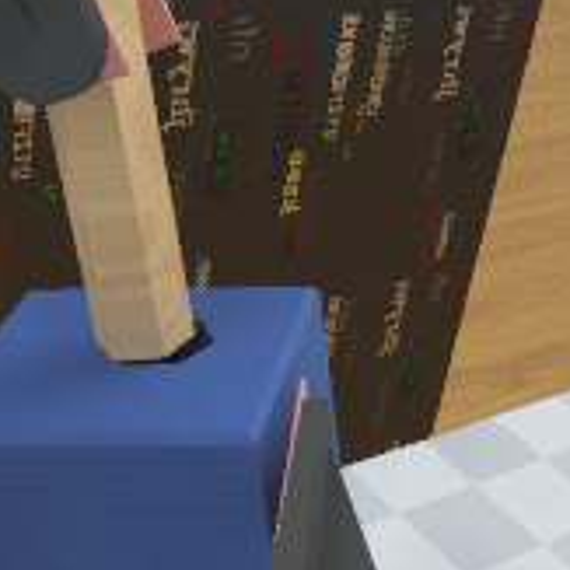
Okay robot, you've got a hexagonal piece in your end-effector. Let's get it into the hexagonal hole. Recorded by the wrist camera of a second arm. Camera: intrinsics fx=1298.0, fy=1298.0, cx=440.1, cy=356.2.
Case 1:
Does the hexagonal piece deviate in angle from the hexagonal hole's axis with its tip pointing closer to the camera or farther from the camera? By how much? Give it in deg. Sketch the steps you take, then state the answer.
If it were straight, the hexagonal piece would be seen about 63° from end-on
It's seen about 63° from end-on
Its tail end leans 63 - 63 = 0°
=> 0°
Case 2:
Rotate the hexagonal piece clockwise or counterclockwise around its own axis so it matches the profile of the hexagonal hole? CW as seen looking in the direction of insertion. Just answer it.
clockwise
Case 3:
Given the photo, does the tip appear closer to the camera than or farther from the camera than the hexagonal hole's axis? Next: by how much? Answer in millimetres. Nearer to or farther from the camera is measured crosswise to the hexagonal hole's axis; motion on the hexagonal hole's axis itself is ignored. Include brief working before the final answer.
Tip at (146, 340), hexagonal hole at (164, 341)
Gap along the axis ≈ 0.6 mm
Pushed straight in, it lands at (147, 344)
Its miss has a component of 0.1 px closer to the camera
Scale that way ≈ 3.59 px/mm
Offset = 0.1 / 3.59 = 0.0 mm
=> 0.0 mm
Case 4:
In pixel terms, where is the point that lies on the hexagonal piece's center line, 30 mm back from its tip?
(101, 113)
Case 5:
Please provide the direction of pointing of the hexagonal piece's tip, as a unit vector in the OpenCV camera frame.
[0.06, 0.87, 0.49]
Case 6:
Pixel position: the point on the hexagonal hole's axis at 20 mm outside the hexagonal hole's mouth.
(137, 195)
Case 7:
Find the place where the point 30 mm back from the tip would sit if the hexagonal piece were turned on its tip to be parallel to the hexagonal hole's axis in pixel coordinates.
(101, 112)
